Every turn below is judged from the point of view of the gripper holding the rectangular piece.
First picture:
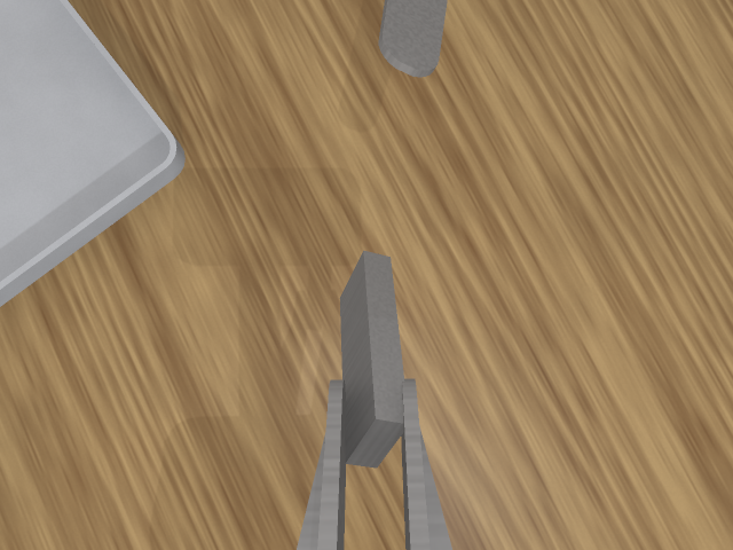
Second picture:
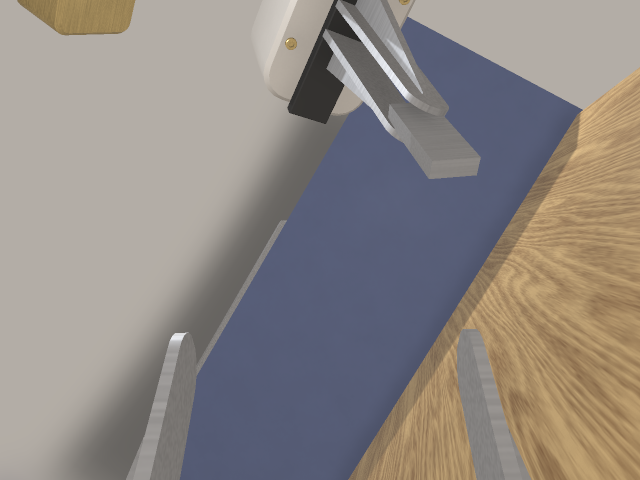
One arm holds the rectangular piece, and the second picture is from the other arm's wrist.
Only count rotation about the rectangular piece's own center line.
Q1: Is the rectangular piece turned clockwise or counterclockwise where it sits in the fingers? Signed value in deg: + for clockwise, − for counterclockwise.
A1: +22
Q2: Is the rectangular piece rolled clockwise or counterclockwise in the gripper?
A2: Clockwise
